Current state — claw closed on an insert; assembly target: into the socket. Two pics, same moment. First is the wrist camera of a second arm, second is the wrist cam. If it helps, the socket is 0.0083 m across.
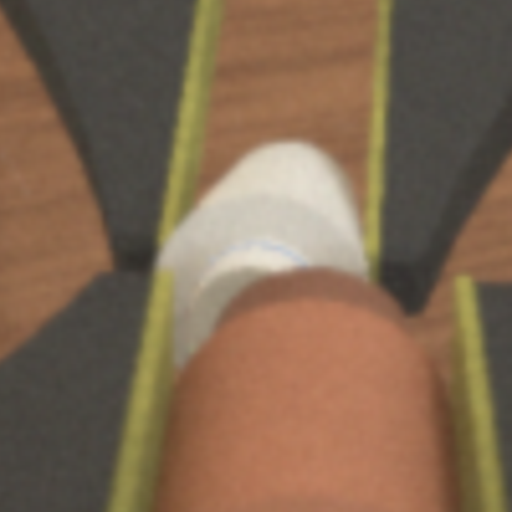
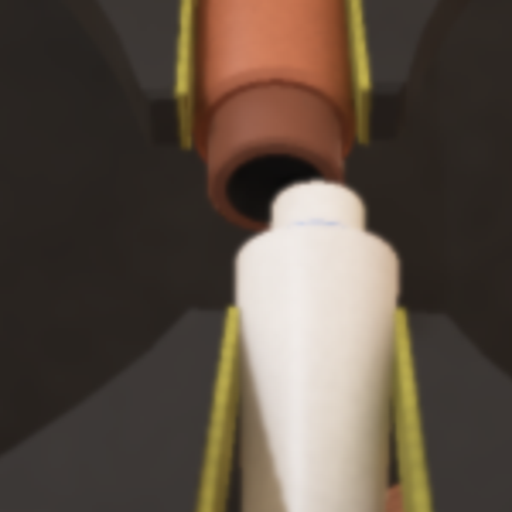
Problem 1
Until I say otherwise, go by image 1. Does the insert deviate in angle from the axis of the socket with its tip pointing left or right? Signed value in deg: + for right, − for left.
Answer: -3
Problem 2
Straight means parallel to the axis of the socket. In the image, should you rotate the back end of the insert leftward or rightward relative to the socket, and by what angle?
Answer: Leftward, 3°
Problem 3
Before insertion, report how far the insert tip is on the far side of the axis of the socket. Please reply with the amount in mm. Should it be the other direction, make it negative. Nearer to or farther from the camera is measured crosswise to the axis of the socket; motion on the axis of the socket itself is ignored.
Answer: -0.2
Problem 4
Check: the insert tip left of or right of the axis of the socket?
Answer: left
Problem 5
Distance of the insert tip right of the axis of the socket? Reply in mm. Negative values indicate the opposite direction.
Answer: -3.3
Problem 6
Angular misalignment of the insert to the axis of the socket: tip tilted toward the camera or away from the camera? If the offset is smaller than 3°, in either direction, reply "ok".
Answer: toward
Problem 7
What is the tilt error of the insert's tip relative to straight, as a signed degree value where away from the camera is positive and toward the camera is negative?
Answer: -11°
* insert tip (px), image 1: (251, 328)
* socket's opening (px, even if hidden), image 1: (312, 357)
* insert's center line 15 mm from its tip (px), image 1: (273, 257)
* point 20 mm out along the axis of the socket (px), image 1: (316, 202)
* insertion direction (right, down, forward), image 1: [-0.01, 0.31, -0.95]
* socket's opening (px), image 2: (275, 189)
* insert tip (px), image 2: (318, 207)
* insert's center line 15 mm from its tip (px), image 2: (315, 381)
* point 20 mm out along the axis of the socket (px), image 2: (281, 395)
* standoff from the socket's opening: 2.4 mm
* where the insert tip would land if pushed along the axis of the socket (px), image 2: (316, 185)
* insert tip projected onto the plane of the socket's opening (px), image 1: (249, 350)
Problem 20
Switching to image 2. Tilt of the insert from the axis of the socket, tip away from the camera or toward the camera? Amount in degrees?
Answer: 11° toward
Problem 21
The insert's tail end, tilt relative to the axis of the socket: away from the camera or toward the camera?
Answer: away
